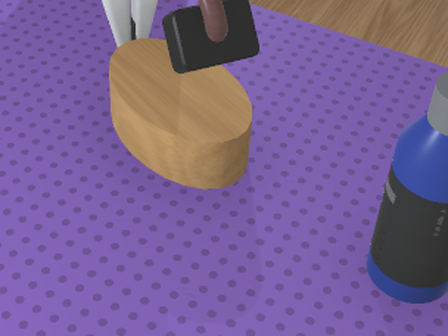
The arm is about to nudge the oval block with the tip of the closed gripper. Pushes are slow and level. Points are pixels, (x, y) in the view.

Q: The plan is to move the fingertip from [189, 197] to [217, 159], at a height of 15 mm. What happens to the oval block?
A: It slides, and turns counterclockwise by about 15° (seen from above).
